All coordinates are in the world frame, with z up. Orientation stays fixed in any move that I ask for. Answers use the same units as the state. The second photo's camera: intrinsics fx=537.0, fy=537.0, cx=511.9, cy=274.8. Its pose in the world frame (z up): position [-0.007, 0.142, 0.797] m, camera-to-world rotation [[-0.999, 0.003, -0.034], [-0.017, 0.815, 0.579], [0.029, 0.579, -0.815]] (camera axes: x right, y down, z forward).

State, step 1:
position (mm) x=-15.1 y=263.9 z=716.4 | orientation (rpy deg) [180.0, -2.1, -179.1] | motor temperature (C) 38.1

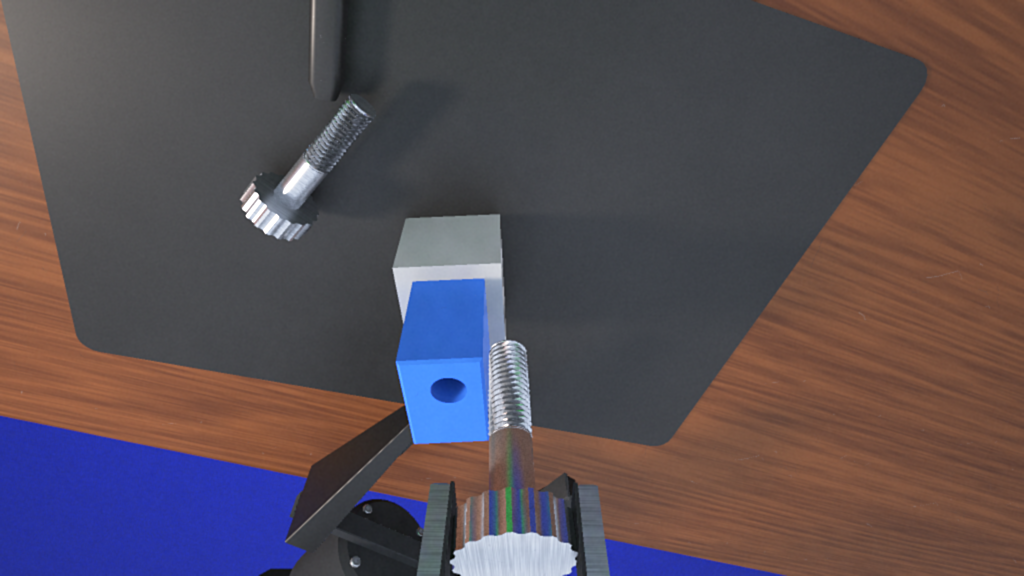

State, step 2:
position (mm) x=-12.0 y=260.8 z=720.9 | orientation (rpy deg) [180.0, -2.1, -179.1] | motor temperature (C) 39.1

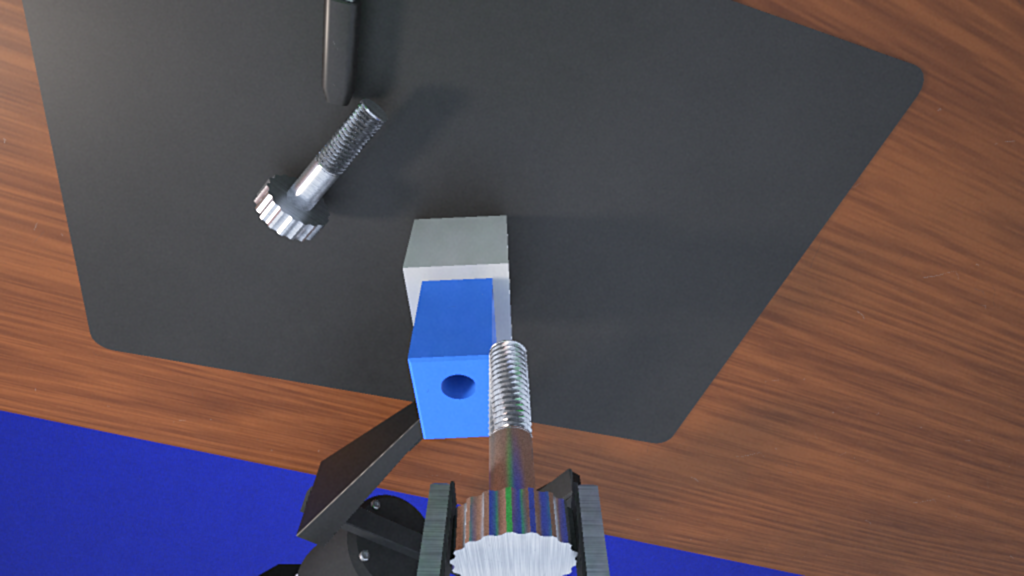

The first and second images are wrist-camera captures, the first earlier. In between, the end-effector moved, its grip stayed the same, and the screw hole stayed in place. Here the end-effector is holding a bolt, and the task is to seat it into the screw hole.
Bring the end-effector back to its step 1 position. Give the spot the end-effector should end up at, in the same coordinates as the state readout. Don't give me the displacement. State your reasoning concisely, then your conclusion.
Now at x=-12.0 y=260.8 z=720.9
Move by x=-3.1 y=3.1 z=-4.5
x: -12.0 - 3.1 = -15.1
y: 260.8 + 3.1 = 263.9
z: 720.9 - 4.5 = 716.4
=> x=-15.1 y=263.9 z=716.4
